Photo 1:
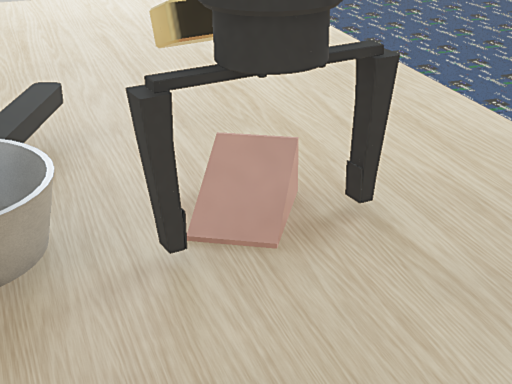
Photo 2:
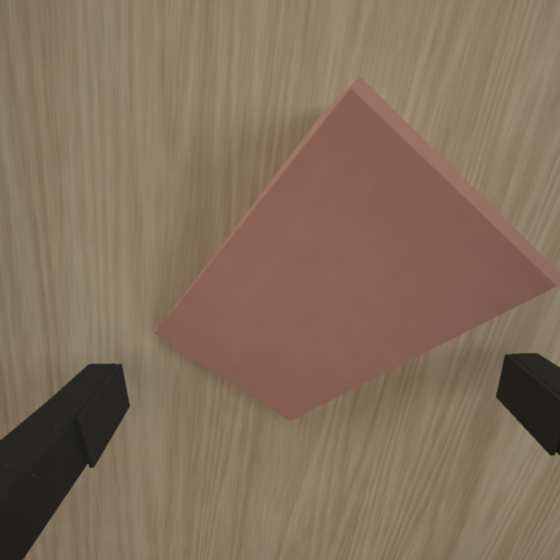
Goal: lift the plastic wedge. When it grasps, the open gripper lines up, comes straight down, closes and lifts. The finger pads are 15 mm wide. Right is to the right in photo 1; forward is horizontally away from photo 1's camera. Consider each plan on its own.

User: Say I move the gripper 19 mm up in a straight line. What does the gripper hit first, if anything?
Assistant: Nothing

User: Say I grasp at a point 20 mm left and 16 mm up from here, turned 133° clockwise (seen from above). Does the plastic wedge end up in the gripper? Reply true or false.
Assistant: false

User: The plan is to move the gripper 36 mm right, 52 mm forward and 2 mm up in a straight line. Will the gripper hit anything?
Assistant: Yes.

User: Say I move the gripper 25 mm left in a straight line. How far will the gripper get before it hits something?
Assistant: All the way
